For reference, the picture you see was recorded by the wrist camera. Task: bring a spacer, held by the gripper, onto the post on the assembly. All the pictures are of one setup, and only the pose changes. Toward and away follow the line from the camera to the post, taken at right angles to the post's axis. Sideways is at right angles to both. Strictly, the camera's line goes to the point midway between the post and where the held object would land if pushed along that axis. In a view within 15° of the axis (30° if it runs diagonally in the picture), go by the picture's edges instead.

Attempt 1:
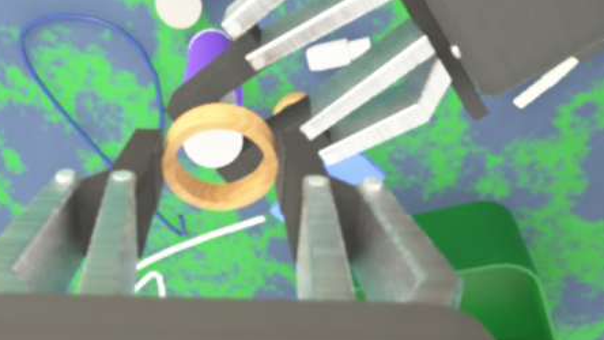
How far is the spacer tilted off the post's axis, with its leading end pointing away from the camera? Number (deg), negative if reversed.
-12.8

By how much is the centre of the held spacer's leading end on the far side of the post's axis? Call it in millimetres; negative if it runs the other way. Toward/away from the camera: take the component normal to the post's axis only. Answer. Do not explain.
-5.9

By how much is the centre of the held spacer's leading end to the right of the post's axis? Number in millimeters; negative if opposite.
2.7
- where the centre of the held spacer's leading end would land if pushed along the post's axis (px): (219, 127)

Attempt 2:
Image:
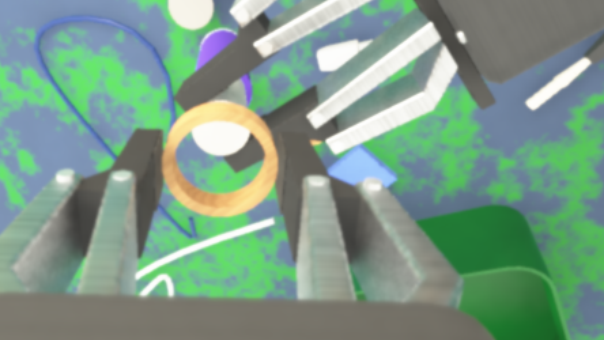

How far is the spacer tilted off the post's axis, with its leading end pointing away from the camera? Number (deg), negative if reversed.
0.0

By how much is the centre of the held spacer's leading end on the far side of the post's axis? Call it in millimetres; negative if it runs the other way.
0.0

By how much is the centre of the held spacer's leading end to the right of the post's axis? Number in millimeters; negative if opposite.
0.0
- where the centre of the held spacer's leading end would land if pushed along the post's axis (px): (220, 128)

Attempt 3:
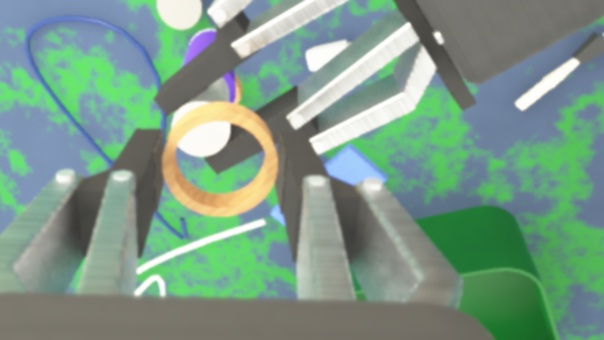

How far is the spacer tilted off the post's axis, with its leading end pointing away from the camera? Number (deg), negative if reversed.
0.0

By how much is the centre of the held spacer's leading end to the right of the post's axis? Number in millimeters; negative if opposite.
8.3
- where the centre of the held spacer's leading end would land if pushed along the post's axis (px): (220, 129)

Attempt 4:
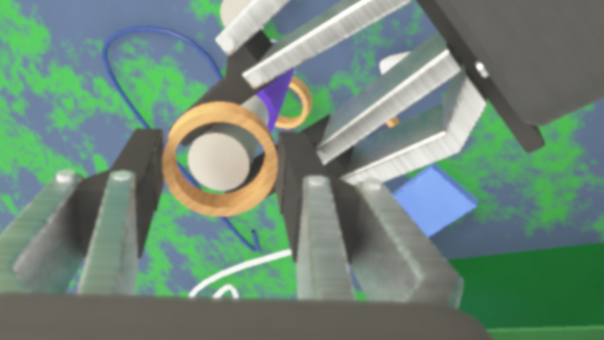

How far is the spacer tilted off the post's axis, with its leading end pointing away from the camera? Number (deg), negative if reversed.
6.7

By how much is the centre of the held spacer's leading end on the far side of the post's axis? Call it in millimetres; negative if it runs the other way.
-6.8
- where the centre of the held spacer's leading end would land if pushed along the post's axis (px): (223, 147)

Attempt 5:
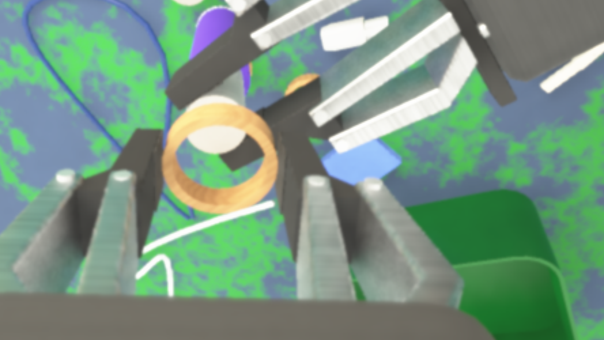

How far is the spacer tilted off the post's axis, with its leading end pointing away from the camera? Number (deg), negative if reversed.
-3.9

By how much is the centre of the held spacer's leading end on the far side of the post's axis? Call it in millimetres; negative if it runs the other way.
5.2

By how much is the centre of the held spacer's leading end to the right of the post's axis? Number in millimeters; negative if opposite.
2.2
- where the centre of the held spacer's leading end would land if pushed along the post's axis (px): (220, 137)
